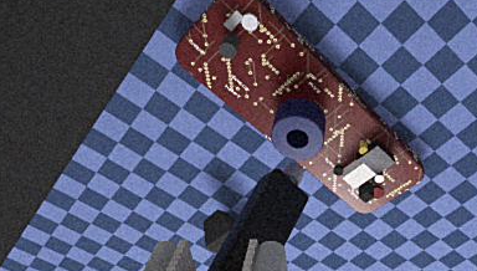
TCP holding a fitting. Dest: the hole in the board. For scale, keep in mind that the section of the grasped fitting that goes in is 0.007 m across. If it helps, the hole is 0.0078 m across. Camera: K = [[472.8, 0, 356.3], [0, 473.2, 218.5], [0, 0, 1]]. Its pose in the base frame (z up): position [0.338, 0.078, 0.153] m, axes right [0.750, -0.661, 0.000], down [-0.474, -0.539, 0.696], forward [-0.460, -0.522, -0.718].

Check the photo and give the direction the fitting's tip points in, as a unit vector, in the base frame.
[0.20, -0.15, -0.97]

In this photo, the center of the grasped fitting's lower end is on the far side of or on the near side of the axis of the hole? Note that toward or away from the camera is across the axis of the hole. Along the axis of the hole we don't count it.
Far side

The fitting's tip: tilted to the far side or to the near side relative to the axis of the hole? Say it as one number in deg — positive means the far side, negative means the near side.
-4

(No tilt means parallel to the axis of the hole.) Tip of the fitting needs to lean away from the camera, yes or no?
Yes

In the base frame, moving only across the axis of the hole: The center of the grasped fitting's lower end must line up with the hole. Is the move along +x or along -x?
+x

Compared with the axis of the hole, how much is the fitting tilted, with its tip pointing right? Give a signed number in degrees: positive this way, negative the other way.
14

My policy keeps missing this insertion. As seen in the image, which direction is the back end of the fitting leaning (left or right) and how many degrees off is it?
Left, 14 degrees

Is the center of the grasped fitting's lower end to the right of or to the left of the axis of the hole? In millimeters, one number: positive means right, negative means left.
1

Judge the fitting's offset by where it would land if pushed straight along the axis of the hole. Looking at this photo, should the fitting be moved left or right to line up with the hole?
It should be moved left.
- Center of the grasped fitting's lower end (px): (295, 169)
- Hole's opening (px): (297, 139)
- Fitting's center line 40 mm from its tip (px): (245, 260)
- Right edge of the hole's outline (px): (308, 141)
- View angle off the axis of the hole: 35°
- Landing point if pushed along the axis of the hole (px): (298, 147)
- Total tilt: 14°
